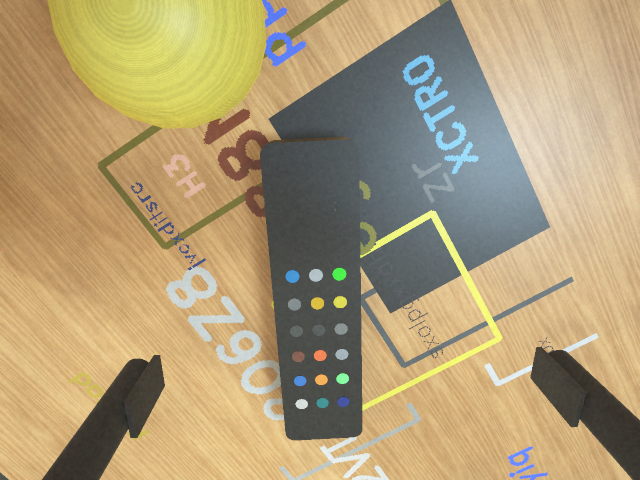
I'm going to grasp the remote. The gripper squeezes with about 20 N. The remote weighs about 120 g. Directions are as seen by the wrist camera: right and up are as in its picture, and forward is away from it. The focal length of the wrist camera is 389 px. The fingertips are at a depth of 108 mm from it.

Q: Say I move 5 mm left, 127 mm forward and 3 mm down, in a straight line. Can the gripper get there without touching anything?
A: No
